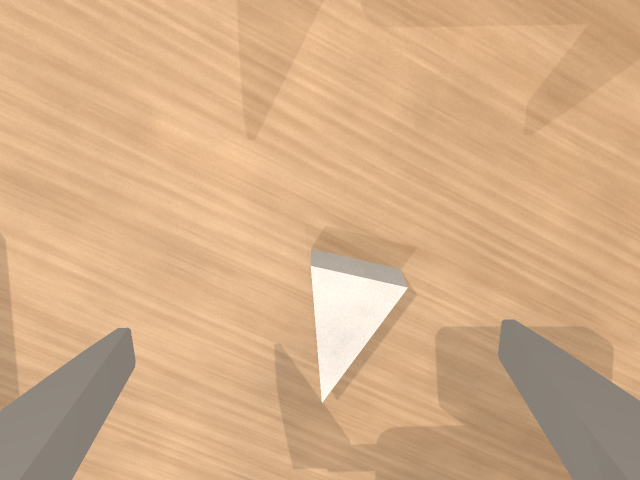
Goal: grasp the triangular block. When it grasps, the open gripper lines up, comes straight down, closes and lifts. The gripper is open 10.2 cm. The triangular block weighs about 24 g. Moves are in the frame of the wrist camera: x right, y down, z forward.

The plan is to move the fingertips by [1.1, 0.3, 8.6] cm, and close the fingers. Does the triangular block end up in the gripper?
Yes

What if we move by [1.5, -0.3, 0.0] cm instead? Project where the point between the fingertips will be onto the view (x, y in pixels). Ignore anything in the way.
[370, 330]
